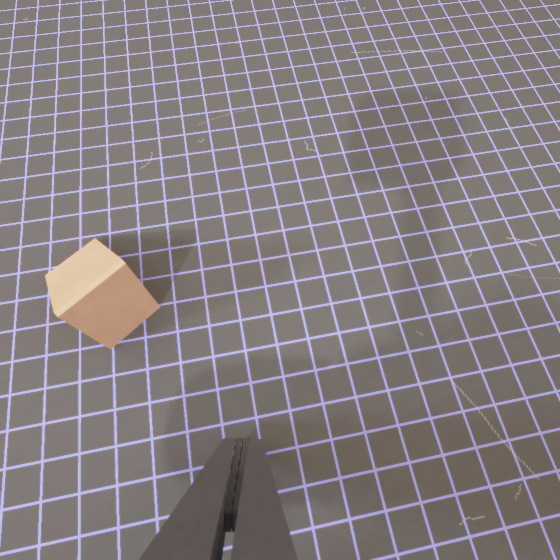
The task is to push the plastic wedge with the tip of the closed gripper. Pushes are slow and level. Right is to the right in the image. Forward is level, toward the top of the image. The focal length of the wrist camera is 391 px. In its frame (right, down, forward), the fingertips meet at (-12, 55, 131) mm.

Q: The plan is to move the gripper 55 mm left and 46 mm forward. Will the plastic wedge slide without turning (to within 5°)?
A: No

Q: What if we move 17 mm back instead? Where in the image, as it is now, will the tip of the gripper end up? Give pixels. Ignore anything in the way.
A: (241, 503)

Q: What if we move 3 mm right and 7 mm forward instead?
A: (253, 422)

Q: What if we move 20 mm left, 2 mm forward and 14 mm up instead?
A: (173, 438)
